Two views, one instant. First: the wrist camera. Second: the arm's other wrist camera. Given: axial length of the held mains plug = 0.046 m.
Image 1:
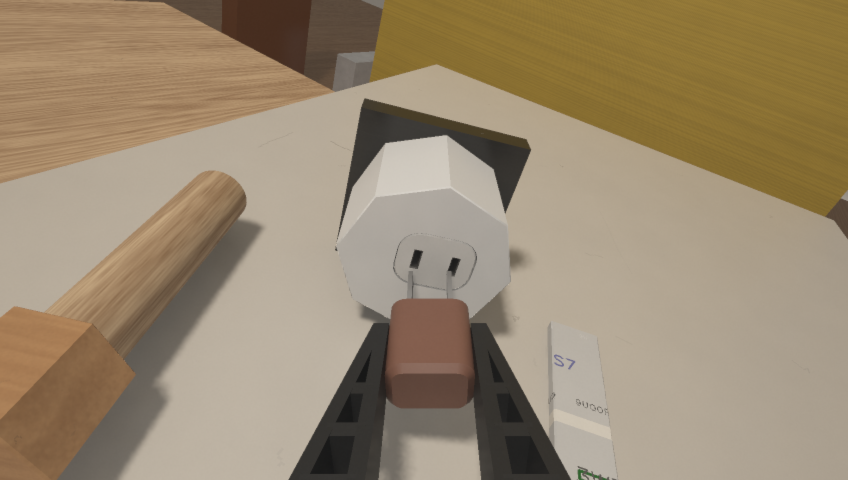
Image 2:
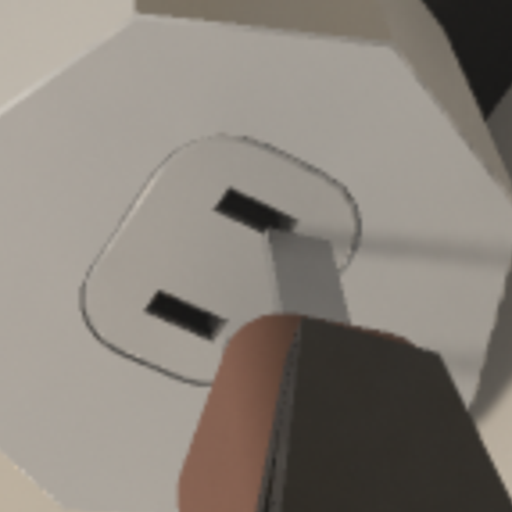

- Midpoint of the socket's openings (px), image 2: x=220, y=266
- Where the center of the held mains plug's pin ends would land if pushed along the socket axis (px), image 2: x=275, y=292
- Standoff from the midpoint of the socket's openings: 0.2 mm
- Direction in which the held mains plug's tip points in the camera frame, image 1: [0.00, -0.55, 0.83]

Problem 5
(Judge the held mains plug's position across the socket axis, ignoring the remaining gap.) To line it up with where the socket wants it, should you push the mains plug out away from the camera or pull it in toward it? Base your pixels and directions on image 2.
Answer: Pull in

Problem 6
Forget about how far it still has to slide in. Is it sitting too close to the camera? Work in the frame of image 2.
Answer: No
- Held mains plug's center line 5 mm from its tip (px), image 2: x=280, y=324
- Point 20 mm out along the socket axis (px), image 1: x=435, y=304

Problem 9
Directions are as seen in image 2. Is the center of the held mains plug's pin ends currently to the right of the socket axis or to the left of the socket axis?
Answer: Right

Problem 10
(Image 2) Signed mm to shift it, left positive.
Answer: 4.6 mm
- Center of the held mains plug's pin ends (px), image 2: x=275, y=293
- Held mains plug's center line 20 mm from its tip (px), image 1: x=429, y=319
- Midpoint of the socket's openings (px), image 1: x=434, y=263

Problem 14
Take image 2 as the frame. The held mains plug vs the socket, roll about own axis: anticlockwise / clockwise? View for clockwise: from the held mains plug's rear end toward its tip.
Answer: Anticlockwise

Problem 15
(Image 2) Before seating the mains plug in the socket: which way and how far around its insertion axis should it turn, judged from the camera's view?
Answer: clockwise 14.6°

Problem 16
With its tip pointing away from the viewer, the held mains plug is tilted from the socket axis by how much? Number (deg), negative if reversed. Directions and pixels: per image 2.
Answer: 0.0
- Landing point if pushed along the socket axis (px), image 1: x=429, y=277
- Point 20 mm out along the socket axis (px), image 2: x=239, y=398
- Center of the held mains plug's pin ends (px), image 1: x=429, y=277

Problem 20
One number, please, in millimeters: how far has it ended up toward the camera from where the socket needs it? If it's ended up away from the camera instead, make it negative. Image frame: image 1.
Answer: -5.8 mm

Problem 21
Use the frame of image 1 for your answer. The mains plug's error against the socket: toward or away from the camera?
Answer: Away
